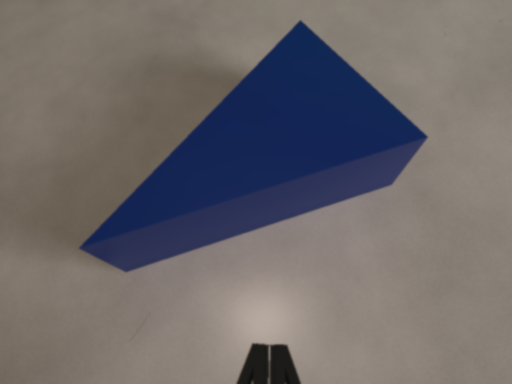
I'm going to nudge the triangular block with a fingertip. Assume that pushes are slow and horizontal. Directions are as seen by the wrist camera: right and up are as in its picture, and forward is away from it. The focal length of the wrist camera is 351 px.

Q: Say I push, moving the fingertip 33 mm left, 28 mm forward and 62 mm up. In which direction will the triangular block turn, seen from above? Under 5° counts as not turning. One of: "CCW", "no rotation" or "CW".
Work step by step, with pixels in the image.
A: The push goes from [269, 349] to [175, 145].
In the image, it goes mostly up.
The center of mass is at [276, 152]. Projected to the push's height, it's at [276, 133].
The push's line passes left of the center of mass.
Pushing up, left of the center of mass, turns it clockwise.
Answer: CW

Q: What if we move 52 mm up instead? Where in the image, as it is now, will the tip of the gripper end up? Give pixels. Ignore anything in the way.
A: [269, 168]

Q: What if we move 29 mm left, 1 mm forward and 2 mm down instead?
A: [167, 356]

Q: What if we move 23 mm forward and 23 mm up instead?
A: [267, 254]
